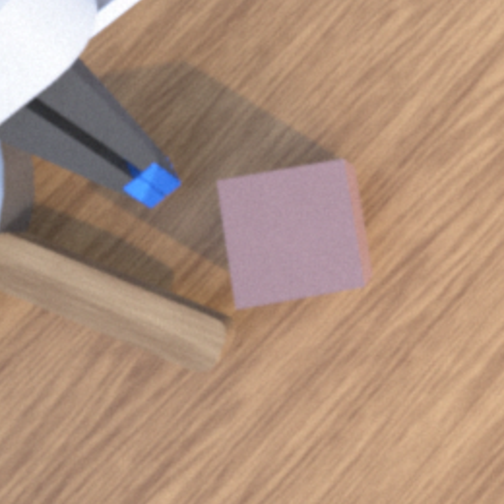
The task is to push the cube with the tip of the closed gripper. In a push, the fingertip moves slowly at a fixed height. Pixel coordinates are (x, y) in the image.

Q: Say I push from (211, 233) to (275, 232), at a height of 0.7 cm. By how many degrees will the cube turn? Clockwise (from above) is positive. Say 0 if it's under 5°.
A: 0

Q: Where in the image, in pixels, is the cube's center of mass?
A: (300, 231)

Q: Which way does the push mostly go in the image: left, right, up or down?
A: right
